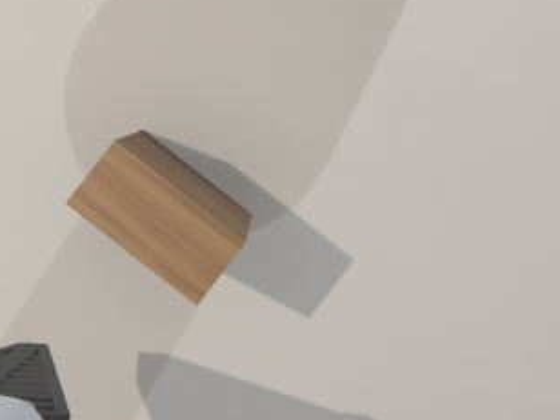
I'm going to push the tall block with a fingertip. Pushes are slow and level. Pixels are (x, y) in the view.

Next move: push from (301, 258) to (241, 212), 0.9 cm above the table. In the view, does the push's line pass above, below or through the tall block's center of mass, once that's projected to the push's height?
Above it

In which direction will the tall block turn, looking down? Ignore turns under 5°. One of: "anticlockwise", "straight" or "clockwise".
anticlockwise
